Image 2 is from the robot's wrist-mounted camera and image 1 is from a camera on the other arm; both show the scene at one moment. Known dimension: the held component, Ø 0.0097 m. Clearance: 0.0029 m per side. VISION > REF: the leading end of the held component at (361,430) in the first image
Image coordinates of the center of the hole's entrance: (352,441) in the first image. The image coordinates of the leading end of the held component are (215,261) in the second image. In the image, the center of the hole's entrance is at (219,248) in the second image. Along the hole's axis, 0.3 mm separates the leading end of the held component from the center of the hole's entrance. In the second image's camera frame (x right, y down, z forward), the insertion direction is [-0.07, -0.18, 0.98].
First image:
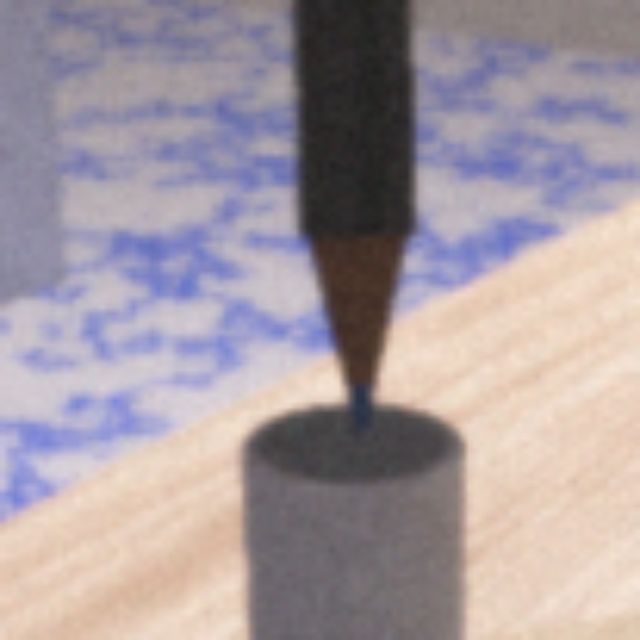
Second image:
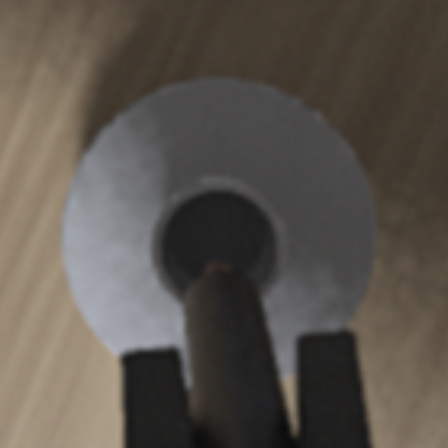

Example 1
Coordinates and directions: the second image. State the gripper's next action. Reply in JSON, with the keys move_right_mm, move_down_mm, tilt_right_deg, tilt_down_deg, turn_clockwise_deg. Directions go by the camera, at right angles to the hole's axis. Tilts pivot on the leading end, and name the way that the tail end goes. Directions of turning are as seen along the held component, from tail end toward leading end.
{"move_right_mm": 0.5, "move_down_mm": -1.7, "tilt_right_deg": -2, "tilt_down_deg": -16, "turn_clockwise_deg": 0}
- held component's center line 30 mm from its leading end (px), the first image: (353,57)
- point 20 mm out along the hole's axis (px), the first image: (348,202)
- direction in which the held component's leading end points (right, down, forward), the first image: [0.02, 0.99, 0.10]
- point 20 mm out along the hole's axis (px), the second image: (221,260)
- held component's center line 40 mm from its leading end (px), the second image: (238,400)
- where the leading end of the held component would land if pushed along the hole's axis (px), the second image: (215,261)
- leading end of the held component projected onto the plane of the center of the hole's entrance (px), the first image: (361,433)
